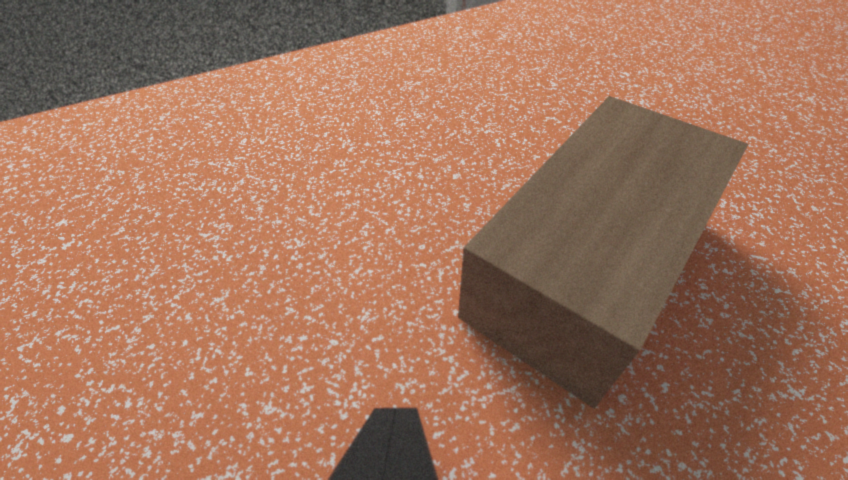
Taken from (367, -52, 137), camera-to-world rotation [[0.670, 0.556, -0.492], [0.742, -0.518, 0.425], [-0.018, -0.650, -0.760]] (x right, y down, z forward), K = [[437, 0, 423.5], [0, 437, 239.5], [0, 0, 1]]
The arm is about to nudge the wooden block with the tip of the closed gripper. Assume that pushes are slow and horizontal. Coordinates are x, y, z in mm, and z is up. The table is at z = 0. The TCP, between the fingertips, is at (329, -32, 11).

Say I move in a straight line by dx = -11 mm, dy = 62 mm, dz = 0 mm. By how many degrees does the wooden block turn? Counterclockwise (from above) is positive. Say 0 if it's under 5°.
-7
